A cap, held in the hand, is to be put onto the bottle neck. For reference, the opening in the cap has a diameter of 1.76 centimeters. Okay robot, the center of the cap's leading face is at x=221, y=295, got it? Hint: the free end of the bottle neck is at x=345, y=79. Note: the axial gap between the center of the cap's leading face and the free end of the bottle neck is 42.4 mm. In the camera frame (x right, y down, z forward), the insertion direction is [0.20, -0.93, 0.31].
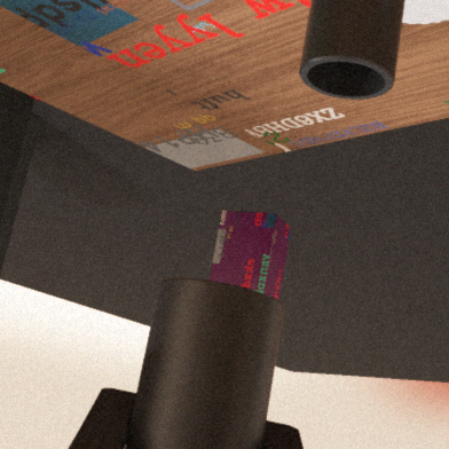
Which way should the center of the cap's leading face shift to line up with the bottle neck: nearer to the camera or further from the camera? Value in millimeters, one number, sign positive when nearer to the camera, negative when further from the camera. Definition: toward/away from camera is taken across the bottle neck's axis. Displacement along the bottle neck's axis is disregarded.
-2.2

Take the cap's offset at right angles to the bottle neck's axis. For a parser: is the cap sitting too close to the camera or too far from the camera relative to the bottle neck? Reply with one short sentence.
It is too close to the camera.

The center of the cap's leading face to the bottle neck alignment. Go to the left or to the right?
right

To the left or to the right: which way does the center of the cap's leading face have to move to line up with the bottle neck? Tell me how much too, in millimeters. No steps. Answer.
right, 14.6 mm

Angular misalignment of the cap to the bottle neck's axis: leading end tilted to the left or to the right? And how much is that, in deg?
0 degrees

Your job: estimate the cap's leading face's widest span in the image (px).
127 px

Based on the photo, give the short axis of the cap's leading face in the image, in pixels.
24 px

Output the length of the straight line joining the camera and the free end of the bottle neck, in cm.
15.7 cm

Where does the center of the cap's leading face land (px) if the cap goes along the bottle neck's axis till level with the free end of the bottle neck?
x=264, y=62
